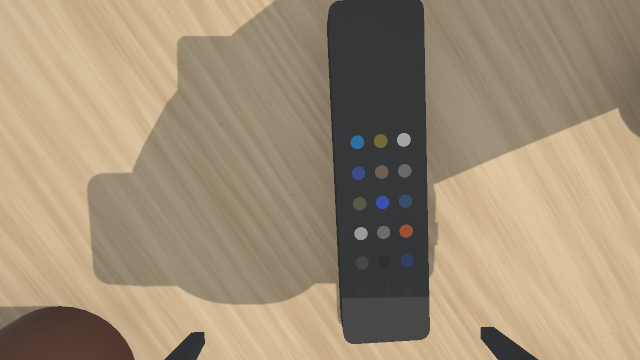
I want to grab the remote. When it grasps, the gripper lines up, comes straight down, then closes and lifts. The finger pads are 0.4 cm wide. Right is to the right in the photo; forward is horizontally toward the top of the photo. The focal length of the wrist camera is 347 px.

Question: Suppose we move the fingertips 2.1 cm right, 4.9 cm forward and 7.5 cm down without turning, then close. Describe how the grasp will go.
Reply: It's held firmly, and lifts cleanly.
